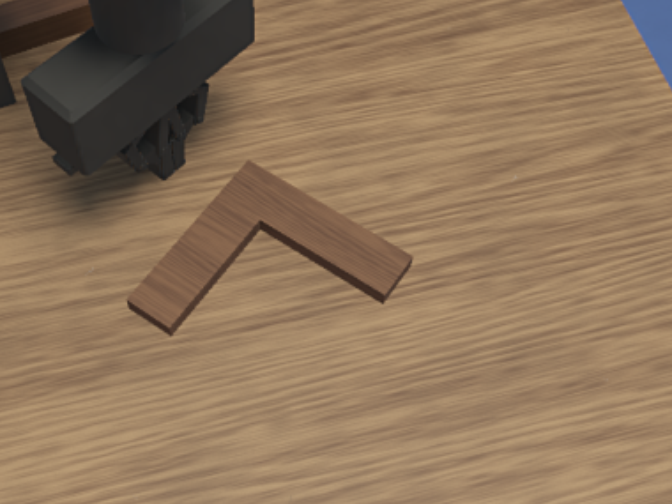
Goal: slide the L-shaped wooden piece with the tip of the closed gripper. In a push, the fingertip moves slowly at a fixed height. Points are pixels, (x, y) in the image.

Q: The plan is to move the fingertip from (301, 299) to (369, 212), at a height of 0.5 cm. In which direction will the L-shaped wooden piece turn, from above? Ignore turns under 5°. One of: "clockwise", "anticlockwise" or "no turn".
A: anticlockwise
